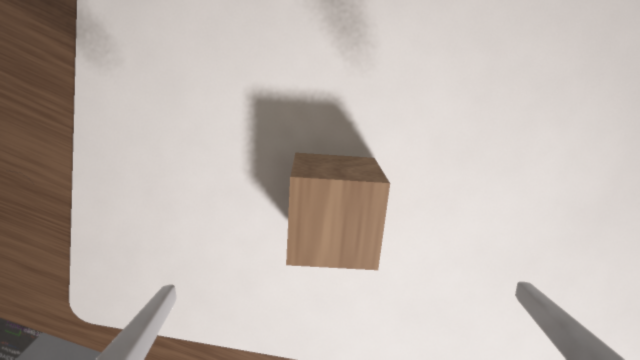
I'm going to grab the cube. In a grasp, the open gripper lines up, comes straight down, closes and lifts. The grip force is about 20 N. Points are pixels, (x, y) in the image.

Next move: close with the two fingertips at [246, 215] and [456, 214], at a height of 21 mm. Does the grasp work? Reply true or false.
true
